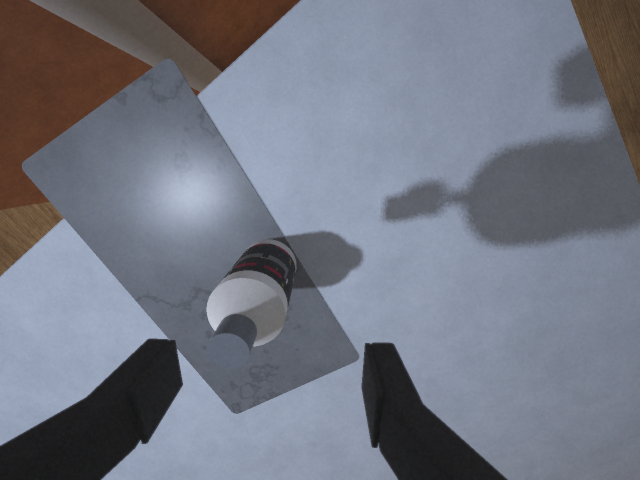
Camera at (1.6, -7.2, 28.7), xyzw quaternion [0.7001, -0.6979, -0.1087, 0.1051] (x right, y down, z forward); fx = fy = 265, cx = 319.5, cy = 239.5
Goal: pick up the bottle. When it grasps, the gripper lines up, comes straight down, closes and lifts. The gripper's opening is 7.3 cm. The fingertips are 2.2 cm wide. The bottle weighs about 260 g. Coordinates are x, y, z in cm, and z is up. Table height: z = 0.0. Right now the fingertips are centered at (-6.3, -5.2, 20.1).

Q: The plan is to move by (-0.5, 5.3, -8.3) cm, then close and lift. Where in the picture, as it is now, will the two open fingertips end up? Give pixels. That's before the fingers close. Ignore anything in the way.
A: (166, 280) and (270, 282)

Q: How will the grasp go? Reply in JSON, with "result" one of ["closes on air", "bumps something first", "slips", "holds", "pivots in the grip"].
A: {"result": "closes on air"}
